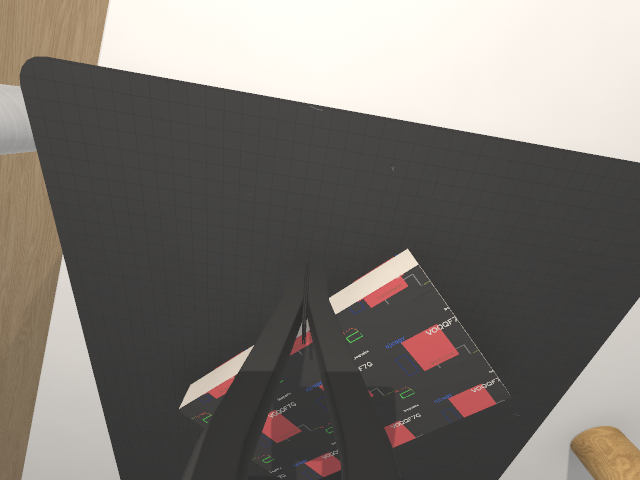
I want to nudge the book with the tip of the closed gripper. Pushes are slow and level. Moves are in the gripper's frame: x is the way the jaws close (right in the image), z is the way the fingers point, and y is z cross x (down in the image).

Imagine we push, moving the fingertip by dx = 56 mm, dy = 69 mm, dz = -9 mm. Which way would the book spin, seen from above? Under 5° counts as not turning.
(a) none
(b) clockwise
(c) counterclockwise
b
